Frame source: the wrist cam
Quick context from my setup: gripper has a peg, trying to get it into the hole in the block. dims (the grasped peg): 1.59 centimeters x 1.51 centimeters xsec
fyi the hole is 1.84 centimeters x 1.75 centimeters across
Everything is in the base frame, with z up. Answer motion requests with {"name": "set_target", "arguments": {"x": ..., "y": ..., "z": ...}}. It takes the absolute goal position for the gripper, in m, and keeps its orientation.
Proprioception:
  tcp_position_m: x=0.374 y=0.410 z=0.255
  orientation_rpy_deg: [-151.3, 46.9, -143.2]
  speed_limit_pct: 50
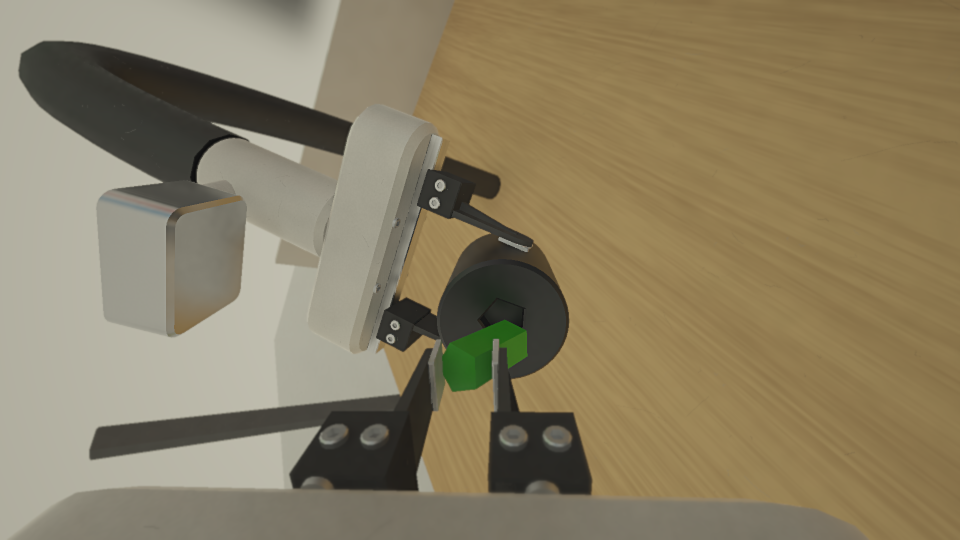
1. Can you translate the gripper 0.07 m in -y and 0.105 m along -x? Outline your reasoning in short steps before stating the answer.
Now at x=0.374 y=0.410 z=0.255
Move by x=-0.105 y=-0.070 z=0.000
x: 0.374 - 0.105 = 0.269
y: 0.410 - 0.070 = 0.340
z: 0.255 + 0.000 = 0.255
Answer: {"name": "set_target", "arguments": {"x": 0.269, "y": 0.340, "z": 0.255}}
